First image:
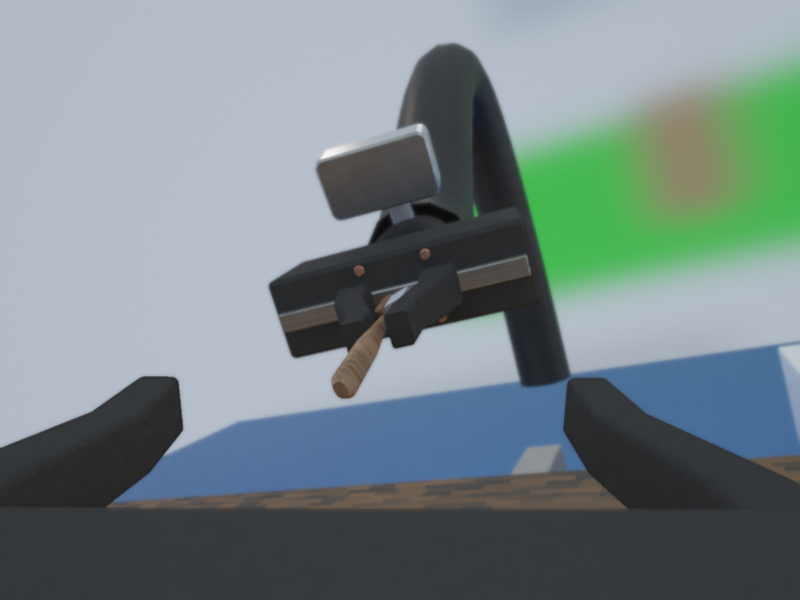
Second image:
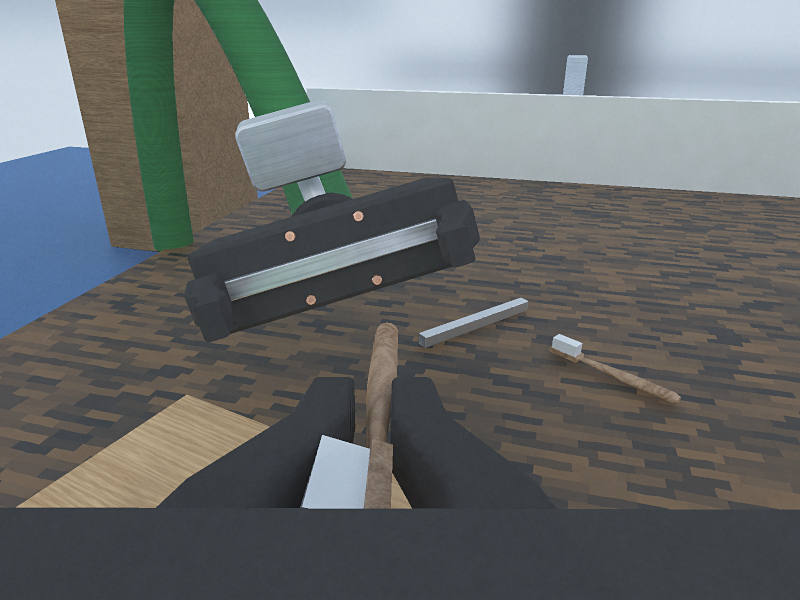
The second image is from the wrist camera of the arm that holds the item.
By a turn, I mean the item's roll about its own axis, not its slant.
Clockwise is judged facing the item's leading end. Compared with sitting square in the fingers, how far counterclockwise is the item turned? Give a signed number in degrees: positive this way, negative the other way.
18
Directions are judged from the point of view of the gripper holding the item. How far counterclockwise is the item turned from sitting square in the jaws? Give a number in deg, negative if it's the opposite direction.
-18
